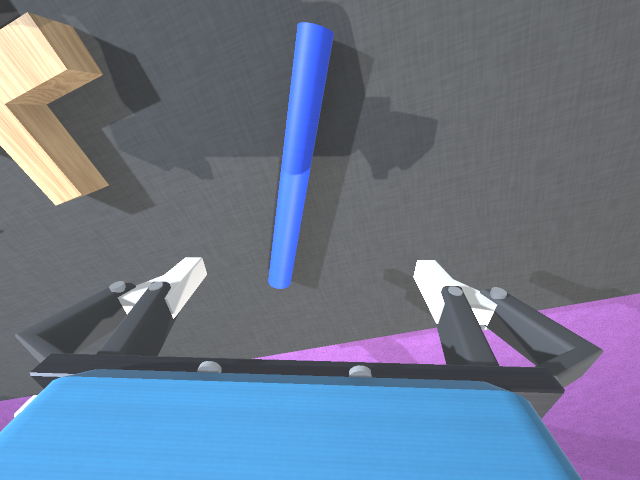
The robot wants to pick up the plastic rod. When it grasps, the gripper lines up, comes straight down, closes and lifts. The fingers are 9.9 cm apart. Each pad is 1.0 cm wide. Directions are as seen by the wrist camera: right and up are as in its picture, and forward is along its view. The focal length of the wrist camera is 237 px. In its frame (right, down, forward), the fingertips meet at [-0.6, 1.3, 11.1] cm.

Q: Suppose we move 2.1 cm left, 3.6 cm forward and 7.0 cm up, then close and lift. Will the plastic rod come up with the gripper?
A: Yes.

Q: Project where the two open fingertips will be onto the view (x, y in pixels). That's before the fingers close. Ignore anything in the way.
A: [199, 149] and [357, 148]

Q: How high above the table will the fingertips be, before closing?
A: 0.7 cm

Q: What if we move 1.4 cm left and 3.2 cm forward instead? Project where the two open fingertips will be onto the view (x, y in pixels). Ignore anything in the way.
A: [206, 260] and [369, 262]

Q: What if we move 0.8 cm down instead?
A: [204, 282] and [415, 286]
